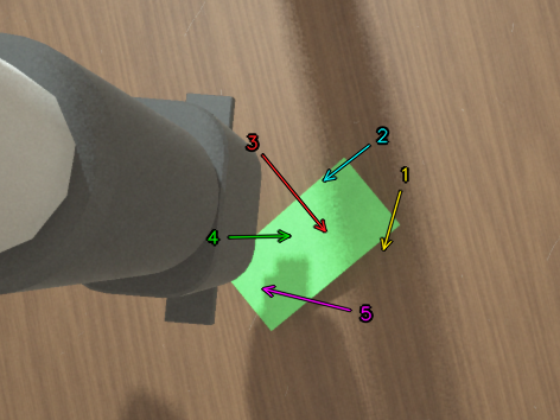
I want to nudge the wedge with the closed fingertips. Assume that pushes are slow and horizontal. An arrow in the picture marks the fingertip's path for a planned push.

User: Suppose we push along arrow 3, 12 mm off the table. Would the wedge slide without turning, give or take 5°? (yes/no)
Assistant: yes
